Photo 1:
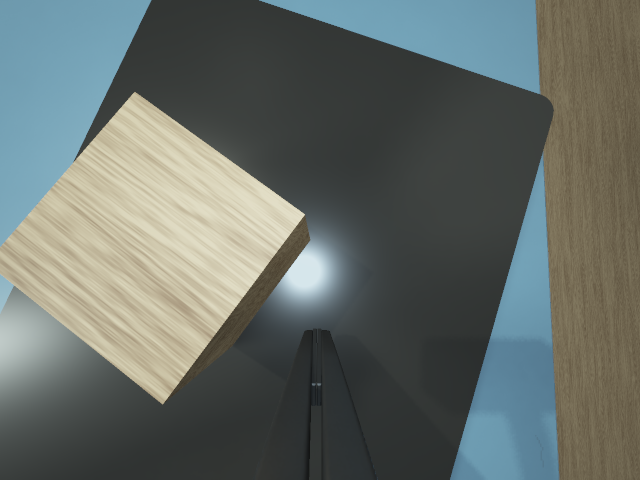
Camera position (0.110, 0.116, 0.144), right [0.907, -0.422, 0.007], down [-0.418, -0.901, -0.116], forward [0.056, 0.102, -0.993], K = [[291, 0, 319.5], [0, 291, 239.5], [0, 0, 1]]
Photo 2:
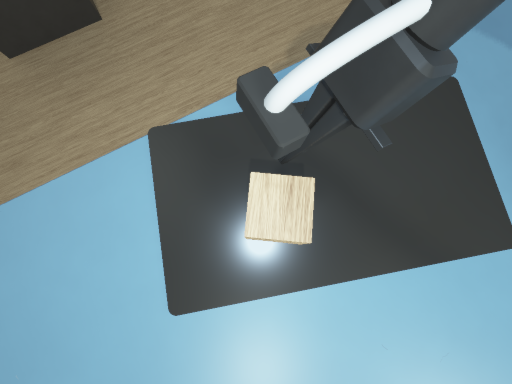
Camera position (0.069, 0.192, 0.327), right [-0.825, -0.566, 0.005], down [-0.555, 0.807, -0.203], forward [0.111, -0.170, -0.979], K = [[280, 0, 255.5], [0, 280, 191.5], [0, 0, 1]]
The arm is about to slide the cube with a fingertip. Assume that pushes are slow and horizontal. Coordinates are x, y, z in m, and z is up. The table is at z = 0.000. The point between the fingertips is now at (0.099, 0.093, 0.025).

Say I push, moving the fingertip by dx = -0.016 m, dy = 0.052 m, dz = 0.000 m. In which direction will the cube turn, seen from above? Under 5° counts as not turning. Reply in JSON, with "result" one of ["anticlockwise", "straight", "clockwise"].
{"result": "anticlockwise"}
